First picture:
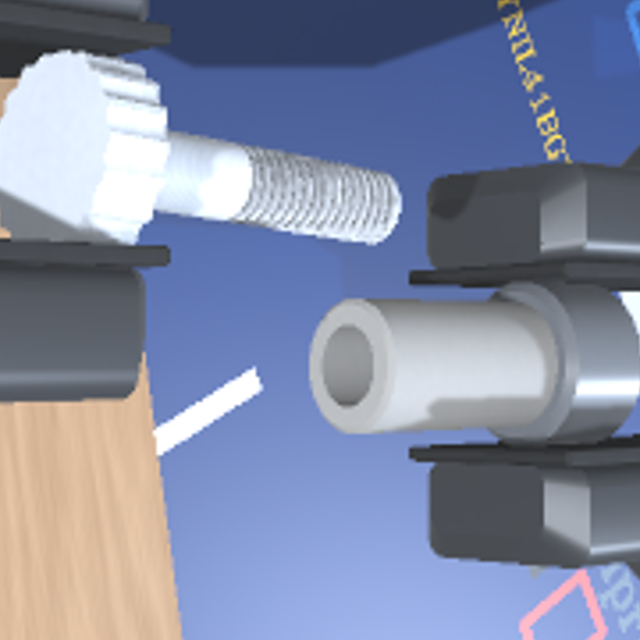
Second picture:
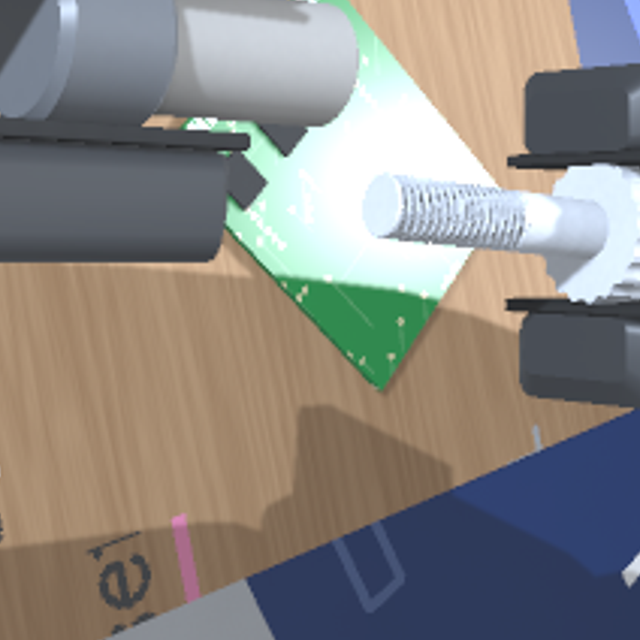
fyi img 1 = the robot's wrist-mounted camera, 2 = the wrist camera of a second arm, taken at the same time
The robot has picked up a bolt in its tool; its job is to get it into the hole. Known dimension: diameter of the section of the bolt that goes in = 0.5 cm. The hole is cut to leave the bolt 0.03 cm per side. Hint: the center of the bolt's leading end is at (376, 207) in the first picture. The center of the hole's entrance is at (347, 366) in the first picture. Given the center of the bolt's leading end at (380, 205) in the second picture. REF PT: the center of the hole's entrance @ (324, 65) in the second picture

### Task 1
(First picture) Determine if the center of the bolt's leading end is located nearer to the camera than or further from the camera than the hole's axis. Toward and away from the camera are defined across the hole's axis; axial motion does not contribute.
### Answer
nearer
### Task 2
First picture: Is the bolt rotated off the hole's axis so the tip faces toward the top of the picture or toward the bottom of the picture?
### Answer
down
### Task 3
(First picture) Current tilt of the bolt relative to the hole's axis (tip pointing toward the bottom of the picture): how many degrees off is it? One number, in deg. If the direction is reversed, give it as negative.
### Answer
4
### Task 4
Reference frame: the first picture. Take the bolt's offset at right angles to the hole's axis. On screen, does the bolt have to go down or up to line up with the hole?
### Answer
Down
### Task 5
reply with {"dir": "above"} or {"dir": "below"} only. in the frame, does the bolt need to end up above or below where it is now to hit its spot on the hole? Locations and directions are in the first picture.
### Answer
{"dir": "below"}
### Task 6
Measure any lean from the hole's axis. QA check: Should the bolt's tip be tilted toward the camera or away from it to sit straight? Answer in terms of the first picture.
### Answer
The tip should be tilted 2° toward the camera.
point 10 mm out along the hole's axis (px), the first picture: (225, 367)
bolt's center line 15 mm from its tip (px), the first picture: (191, 175)
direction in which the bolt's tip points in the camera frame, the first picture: [0.64, 0.13, 0.76]
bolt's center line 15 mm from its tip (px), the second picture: (533, 223)
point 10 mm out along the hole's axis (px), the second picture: (426, 76)
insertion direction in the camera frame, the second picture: [-0.68, -0.07, -0.73]
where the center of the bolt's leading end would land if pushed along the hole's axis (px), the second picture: (362, 204)
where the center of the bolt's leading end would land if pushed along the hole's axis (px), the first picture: (395, 209)
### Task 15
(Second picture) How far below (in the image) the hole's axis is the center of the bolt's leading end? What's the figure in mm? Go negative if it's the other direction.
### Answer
10.0
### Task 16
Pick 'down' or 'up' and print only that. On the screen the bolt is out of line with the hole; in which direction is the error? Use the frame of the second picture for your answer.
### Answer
down
